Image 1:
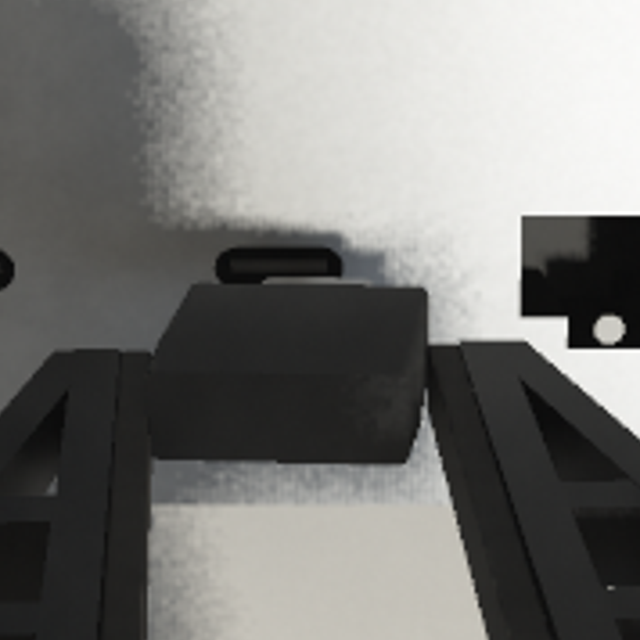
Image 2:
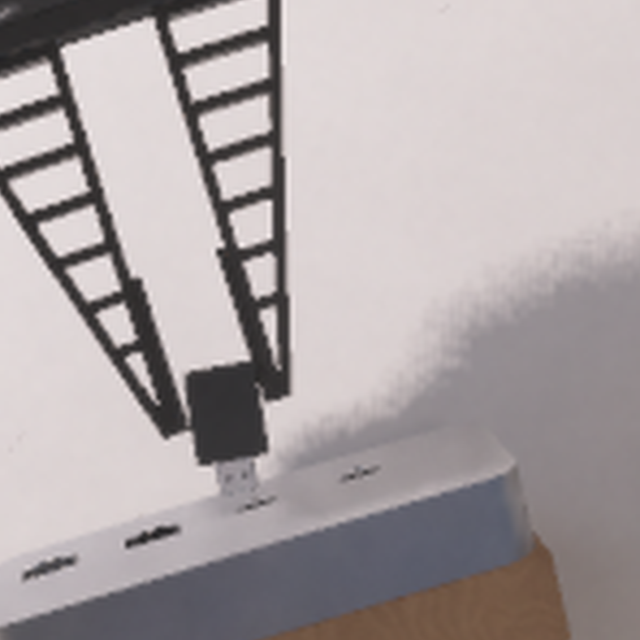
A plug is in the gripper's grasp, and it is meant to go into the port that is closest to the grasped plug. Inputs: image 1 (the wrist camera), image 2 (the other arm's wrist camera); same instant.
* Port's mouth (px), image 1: (278, 268)
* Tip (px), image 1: (318, 294)
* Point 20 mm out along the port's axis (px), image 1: (278, 346)
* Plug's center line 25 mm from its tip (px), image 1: (278, 412)
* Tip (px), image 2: (239, 490)
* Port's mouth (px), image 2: (256, 504)
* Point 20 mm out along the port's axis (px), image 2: (230, 414)
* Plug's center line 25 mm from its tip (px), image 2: (218, 372)
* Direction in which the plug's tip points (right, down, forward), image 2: [0.11, 0.93, 0.34]
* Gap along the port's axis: 4 mm
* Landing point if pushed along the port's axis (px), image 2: (243, 507)
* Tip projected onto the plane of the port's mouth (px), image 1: (317, 281)

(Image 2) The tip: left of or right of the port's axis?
Left

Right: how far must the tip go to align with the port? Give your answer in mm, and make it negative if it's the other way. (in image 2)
3

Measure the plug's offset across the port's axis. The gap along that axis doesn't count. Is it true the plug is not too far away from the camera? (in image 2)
No

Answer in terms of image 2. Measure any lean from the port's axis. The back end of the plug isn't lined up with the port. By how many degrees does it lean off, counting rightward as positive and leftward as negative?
+6°

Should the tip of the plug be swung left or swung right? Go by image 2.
It should be swung right.
